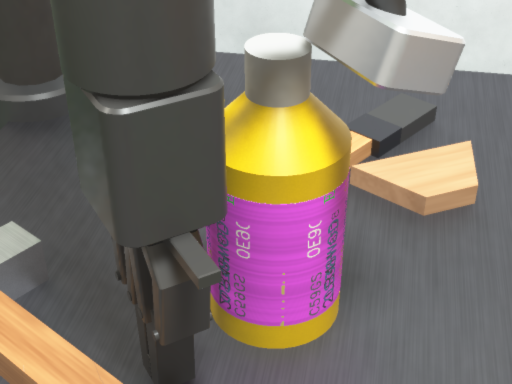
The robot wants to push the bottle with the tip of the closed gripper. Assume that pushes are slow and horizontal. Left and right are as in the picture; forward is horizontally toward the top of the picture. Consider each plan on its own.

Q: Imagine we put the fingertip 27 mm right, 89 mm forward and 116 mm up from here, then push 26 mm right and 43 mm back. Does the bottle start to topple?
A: Yes.

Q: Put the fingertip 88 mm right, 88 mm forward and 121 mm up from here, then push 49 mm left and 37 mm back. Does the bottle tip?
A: Yes
